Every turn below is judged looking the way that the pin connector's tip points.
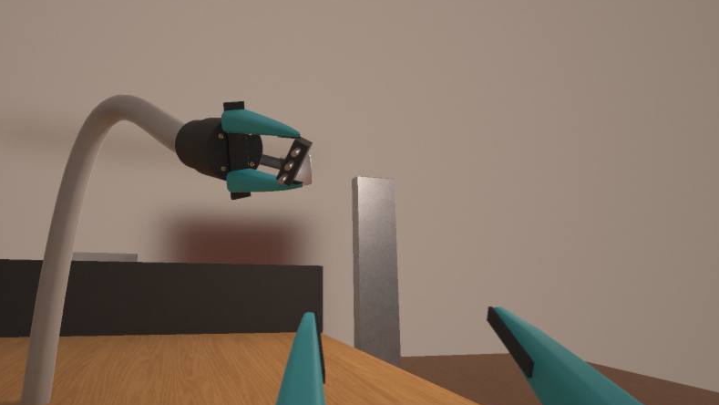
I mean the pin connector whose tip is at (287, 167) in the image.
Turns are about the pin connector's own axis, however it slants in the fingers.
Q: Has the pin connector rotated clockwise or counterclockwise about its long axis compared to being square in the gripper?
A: counterclockwise
